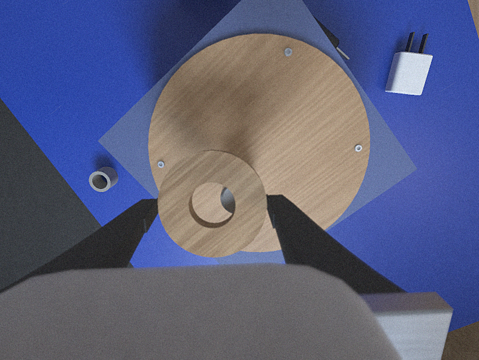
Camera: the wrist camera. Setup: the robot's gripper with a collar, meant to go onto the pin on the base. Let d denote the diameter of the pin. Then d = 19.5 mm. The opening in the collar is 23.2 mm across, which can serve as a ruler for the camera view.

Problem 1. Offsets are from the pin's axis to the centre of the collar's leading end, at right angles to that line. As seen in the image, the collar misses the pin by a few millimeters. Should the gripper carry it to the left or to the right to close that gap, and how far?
To the right, 12.3 mm
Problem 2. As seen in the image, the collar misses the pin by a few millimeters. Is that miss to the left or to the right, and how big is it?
To the left, 12.3 mm
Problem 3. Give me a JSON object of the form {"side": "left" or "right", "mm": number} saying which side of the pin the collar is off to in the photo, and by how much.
{"side": "left", "mm": 12.3}
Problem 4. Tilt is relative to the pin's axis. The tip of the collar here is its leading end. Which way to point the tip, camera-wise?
Toward the camera.
